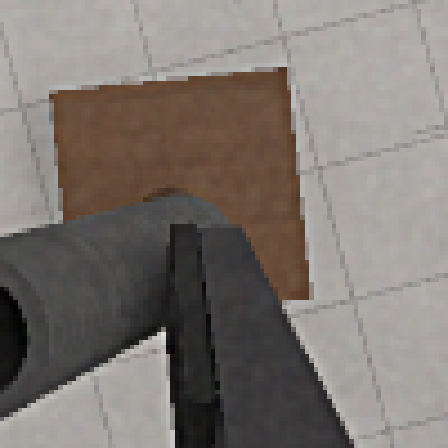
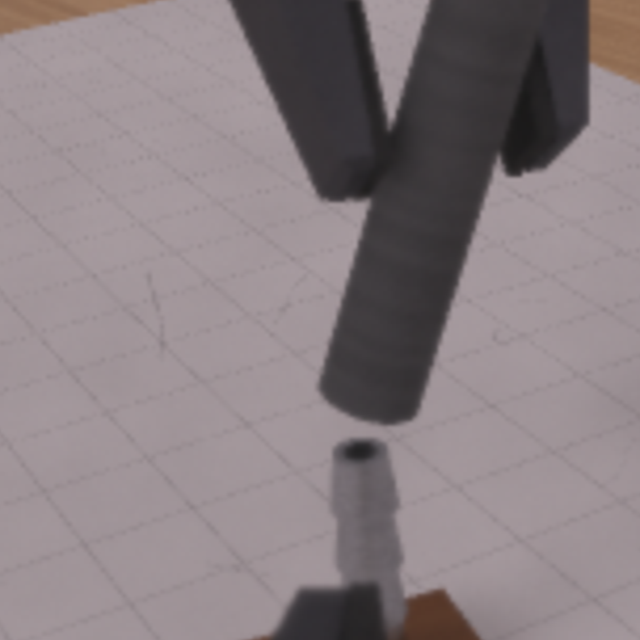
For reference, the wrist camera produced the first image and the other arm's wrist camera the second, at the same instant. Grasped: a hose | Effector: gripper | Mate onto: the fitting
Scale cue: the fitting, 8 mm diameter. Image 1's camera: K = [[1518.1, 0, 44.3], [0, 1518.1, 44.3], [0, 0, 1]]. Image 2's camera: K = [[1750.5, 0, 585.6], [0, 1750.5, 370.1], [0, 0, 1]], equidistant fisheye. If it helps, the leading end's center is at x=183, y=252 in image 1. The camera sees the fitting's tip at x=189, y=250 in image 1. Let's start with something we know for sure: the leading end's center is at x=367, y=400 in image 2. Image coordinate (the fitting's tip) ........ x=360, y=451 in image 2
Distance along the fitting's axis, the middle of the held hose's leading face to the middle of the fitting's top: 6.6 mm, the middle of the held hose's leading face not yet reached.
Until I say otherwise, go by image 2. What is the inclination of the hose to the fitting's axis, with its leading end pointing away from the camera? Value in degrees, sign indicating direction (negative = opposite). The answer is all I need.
-3

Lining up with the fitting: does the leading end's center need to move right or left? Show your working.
Leading end at x=367, y=400, fitting at x=360, y=451
Gap along the axis ≈ 6.6 mm
Pushed straight on, it lands at x=371, y=452
Its miss has a component of 11.3 px right
Scale that way ≈ 9.05 px/mm
Offset = 11.3 / 9.05 = 1.2 mm
Final answer: left

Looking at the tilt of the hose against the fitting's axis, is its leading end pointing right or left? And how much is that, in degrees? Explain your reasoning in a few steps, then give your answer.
Leading end at x=367, y=400
30 mm back along its center line: x=444, y=143
If it were straight, that would be at x=350, y=140
The difference has a component of 94.4 px right
At about 9.83 px/mm, that's 94.4 / 9.83 = 9.6 mm
Its rear end leans asin(9.6 / 30) = 19° that way, so its leading end points left
Final answer: left, 19°

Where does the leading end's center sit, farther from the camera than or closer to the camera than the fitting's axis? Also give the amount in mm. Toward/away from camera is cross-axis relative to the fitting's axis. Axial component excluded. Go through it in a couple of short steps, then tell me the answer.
Leading end at x=367, y=400, fitting at x=360, y=451
Gap along the axis ≈ 6.6 mm
Pushed straight on, it lands at x=371, y=452
Its miss has a component of 1.9 px closer to the camera
Scale that way ≈ 4.62 px/mm
Offset = 1.9 / 4.62 = 0.4 mm
Final answer: closer, 0.4 mm

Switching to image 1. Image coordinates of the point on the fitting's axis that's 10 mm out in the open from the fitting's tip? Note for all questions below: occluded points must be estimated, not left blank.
x=197, y=263

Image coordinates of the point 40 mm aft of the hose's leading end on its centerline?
x=45, y=306

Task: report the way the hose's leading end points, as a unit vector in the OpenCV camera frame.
[0.34, 0.03, 0.94]

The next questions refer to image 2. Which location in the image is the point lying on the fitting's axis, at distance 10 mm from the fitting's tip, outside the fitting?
x=354, y=371

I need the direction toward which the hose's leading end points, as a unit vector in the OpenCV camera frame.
[-0.31, 0.88, 0.37]

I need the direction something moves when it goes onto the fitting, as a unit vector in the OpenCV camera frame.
[0.00, 0.88, 0.47]

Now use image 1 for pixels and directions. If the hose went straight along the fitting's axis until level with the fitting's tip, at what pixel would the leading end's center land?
x=178, y=243
